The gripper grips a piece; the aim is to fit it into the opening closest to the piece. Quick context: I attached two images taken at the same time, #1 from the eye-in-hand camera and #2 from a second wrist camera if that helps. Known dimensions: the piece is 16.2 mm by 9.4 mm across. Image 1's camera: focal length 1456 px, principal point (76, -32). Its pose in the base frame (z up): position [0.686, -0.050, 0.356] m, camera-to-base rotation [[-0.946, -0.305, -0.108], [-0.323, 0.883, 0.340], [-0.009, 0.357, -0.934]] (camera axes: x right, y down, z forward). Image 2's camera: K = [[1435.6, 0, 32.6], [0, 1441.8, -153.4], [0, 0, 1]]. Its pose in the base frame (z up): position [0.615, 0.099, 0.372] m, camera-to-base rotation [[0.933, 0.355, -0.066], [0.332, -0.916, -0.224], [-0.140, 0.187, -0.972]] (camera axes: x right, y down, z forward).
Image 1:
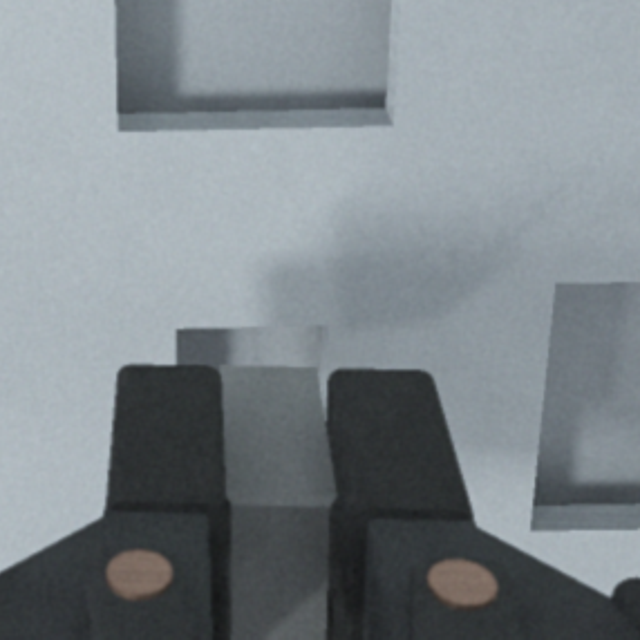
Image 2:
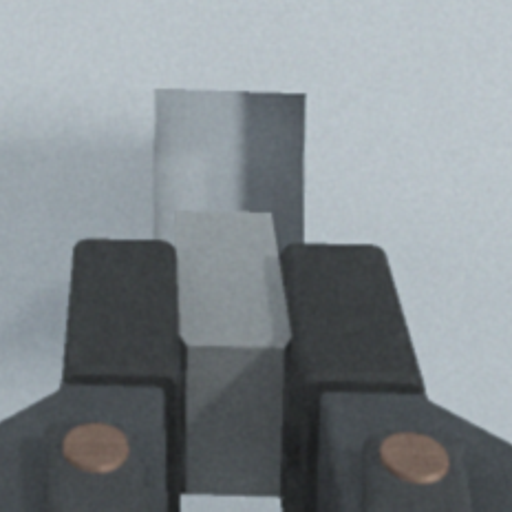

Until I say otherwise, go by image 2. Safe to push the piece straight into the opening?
No. Swing the piece's rear end 4° left and 5° toward the camera, pivoting on its leading end. Move the piece 0.0051 m toward the camera. Then push it straight in.

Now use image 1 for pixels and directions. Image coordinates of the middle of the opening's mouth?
(250, 417)

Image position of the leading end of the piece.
(266, 434)

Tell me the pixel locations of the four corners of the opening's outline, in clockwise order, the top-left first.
(175, 328), (328, 325), (322, 501), (176, 504)

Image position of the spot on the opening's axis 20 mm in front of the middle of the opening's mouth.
(272, 555)

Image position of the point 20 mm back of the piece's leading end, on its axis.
(278, 570)

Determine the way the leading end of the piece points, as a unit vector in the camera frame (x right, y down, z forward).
[0.07, -0.27, 0.96]

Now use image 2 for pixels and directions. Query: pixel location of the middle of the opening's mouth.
(228, 193)

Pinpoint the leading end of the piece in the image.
(221, 281)

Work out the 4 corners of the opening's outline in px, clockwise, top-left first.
(152, 88), (307, 93), (302, 297), (152, 289)

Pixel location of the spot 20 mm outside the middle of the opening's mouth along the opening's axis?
(226, 285)

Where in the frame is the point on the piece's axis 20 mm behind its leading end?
(233, 411)

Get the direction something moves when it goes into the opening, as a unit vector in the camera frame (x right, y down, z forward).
[0.14, -0.19, 0.97]

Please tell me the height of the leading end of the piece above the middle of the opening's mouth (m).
0.0093 m

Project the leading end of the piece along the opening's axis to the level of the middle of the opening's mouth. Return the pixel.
(222, 238)

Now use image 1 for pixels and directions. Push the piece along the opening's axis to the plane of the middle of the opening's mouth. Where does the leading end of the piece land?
(256, 376)
